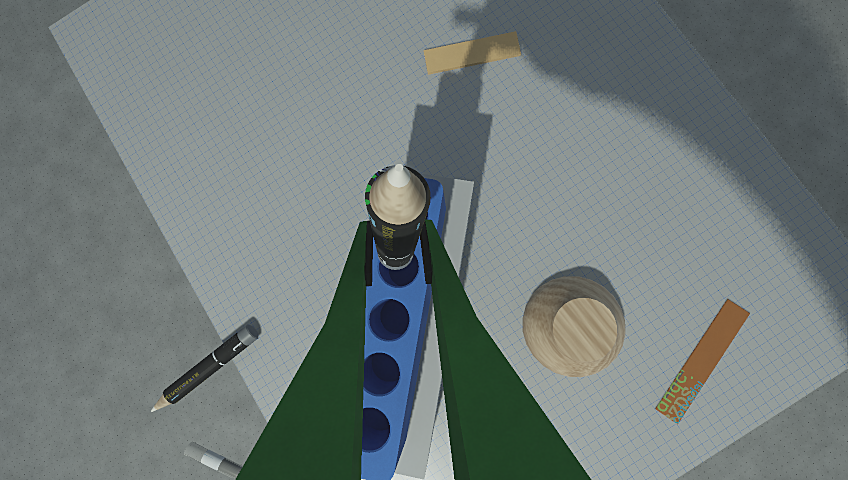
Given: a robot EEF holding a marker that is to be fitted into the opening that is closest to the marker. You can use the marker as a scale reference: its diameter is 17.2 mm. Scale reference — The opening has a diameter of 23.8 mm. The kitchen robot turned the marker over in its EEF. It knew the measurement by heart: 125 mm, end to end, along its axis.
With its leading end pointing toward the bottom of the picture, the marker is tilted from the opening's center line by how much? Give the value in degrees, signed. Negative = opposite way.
3
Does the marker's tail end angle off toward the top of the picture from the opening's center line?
yes
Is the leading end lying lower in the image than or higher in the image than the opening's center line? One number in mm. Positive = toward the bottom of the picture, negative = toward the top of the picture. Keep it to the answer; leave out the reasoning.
-4.0
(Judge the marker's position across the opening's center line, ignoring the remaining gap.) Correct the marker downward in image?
Yes
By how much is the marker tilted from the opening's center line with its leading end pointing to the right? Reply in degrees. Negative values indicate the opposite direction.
-8
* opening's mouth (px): (398,266)
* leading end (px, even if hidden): (395,252)
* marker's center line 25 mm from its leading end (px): (395,243)
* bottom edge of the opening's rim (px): (398,286)
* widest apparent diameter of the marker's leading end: 32 px
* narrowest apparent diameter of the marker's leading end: 31 px
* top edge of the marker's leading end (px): (395,236)
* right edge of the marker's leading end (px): (411,252)
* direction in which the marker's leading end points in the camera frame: [-0.07, 0.17, 0.98]
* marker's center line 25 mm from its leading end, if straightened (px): (387,247)
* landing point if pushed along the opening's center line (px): (407,259)
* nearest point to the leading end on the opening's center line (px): (384,260)
